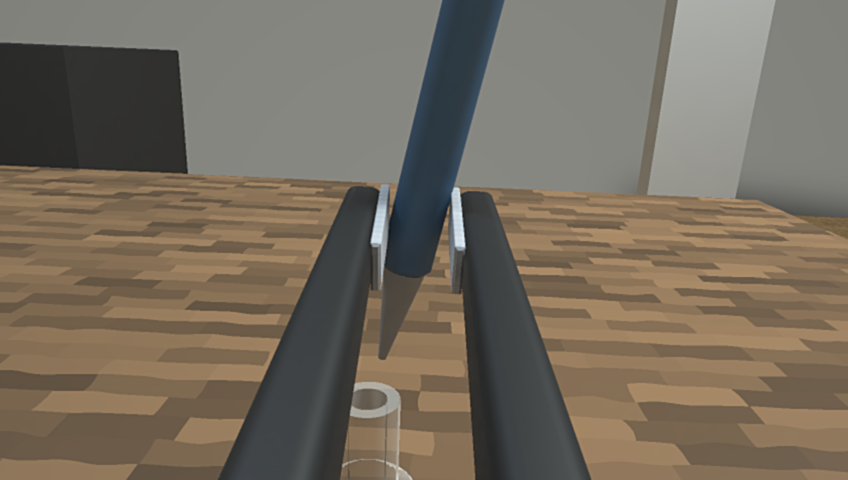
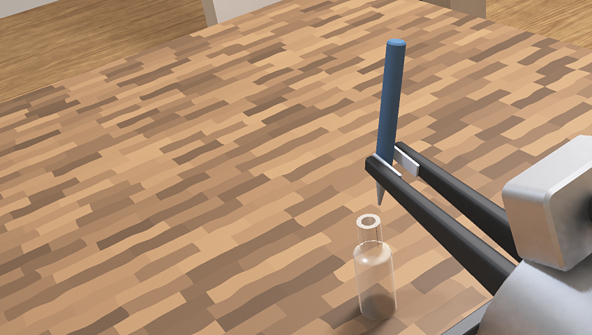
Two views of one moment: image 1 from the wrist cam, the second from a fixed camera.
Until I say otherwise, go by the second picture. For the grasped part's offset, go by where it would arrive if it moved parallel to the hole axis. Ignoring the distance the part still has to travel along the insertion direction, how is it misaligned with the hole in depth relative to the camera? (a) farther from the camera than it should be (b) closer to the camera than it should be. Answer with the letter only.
b
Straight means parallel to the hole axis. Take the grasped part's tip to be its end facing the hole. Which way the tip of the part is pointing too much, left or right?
It points too much to the left.
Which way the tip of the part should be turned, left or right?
It should be turned to the right.
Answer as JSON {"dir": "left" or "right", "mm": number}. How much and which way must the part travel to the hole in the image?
{"dir": "left", "mm": 7.4}
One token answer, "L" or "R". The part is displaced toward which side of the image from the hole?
R
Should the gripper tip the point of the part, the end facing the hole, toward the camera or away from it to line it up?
Away from it
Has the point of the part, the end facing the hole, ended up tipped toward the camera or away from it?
Toward the camera
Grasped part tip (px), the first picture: [381, 357]
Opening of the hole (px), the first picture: [367, 398]
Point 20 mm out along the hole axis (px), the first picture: [369, 316]
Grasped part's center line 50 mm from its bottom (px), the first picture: [444, 112]
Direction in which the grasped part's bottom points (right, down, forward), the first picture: [-0.24, 0.92, 0.31]
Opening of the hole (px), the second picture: [368, 221]
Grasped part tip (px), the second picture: [379, 204]
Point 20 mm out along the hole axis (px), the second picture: [365, 194]
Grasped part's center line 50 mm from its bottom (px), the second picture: [387, 126]
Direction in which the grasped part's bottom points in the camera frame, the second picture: [-0.03, 0.89, 0.46]
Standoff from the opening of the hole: 14.6 mm
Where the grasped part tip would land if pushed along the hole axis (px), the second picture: [381, 224]
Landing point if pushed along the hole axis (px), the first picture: [380, 420]
